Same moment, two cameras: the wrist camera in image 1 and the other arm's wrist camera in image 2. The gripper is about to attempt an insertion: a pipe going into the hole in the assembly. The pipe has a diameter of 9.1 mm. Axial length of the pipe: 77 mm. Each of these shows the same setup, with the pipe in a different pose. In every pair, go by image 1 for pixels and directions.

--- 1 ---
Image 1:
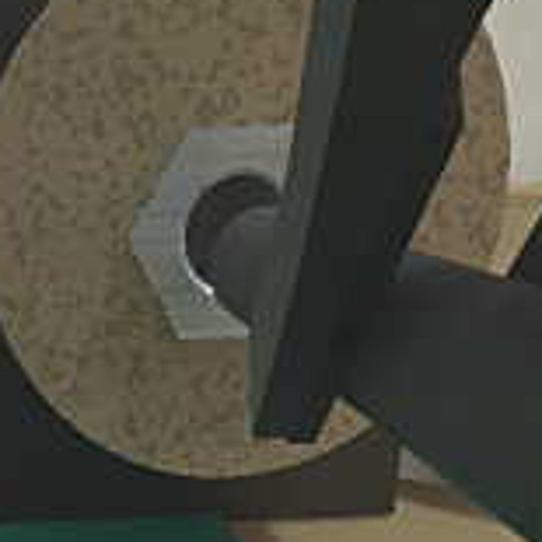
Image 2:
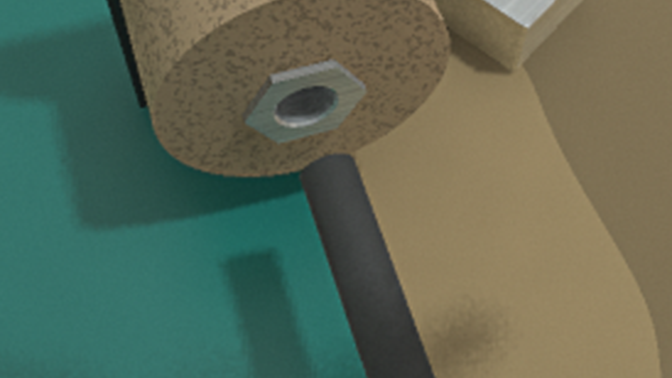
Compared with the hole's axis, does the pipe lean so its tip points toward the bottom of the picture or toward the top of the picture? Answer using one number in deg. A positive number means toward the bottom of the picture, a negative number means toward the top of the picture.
0.0

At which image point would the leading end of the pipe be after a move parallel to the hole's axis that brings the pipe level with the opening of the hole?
(238, 252)

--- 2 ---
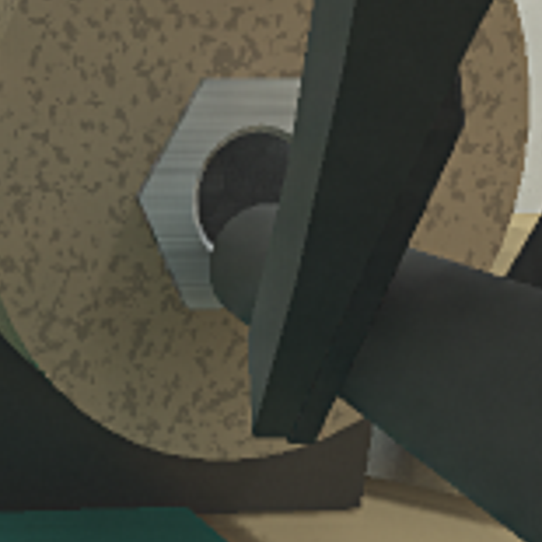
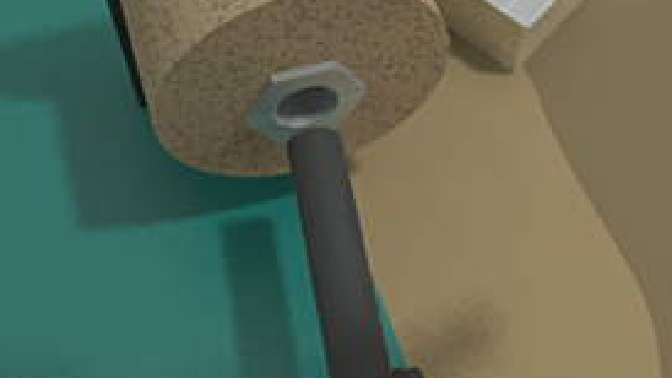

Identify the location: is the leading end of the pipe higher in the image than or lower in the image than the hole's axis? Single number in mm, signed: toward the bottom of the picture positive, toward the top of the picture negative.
5

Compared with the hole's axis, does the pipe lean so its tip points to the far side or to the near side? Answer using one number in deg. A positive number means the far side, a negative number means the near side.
6.6

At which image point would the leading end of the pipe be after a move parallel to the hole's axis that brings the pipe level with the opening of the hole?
(248, 259)

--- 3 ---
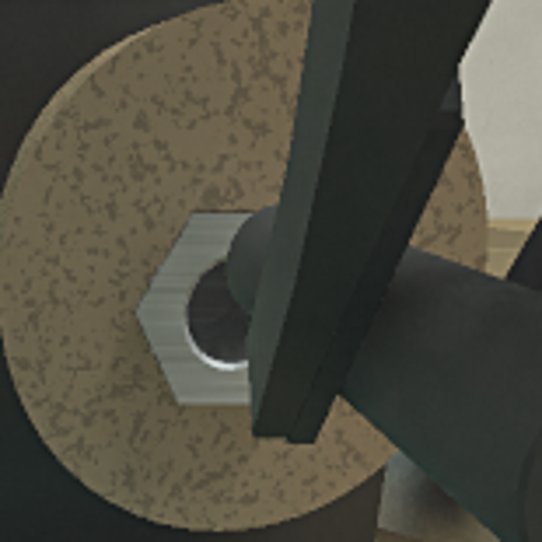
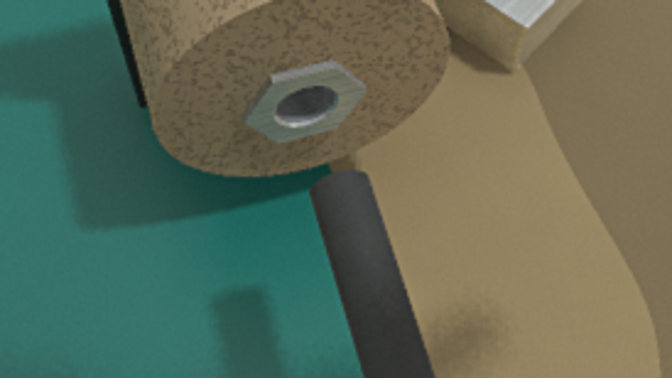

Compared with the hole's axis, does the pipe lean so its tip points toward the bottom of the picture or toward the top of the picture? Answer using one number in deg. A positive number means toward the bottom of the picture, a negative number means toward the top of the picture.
-0.1

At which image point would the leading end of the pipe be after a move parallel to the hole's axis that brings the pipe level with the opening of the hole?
(240, 243)

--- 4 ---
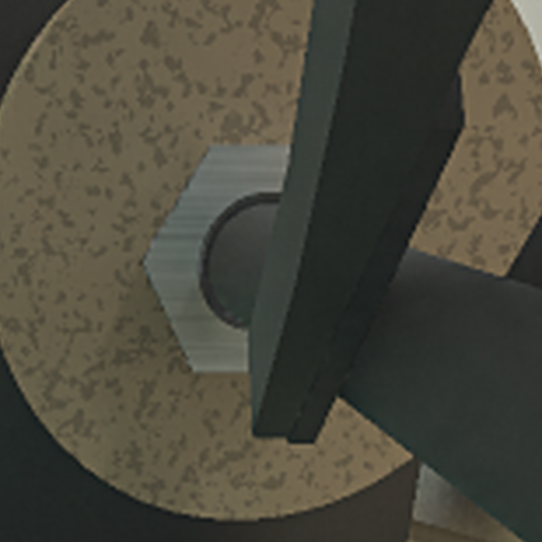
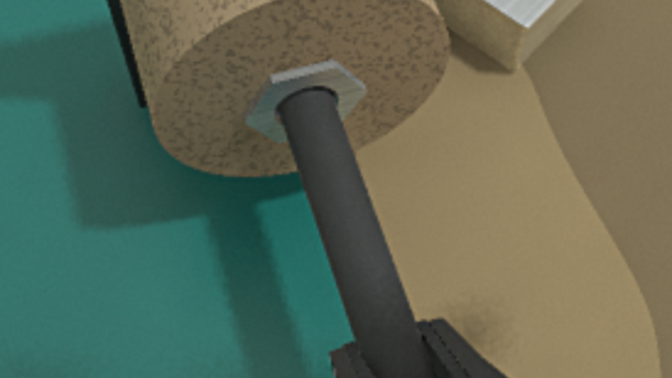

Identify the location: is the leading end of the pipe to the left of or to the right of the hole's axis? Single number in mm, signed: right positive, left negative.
0

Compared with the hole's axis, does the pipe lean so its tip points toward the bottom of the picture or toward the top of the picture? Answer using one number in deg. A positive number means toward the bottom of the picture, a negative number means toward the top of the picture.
0.0

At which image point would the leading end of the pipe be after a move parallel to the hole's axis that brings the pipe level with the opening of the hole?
(261, 263)

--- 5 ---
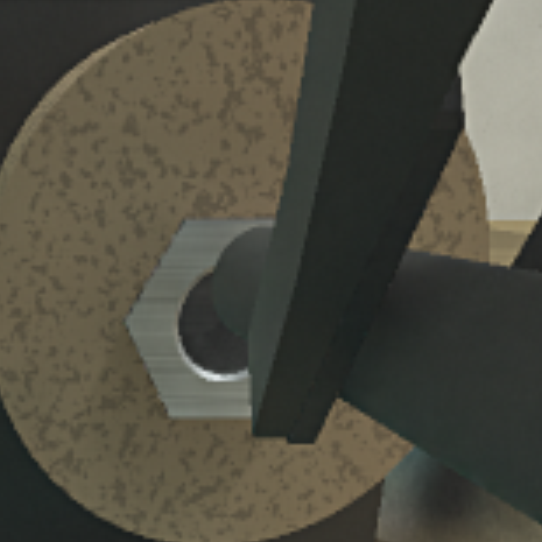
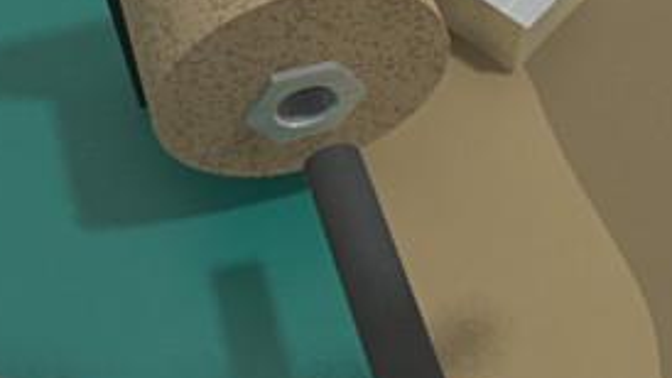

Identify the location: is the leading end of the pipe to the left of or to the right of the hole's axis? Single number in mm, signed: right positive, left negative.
0

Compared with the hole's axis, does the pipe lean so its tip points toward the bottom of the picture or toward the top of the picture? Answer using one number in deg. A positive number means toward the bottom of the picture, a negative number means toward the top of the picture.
2.2

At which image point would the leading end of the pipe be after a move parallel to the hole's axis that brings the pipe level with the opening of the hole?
(236, 266)

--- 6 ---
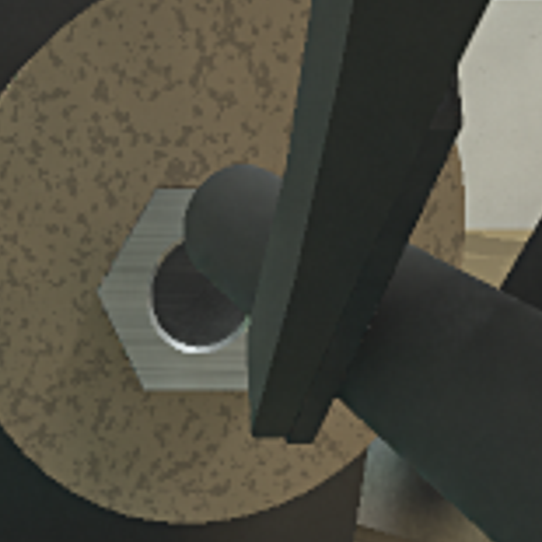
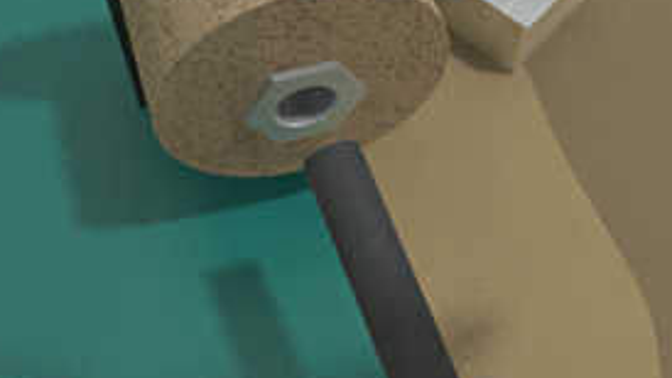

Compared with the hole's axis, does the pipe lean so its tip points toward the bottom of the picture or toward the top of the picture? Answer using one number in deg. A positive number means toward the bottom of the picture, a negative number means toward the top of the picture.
-4.8

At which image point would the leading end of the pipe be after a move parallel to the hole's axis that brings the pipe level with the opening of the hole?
(209, 214)
